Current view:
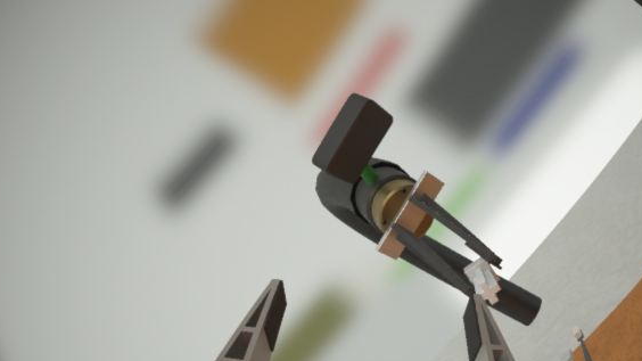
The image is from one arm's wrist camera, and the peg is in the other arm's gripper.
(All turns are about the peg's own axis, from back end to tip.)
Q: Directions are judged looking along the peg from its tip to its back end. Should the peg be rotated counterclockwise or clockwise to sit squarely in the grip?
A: Counterclockwise
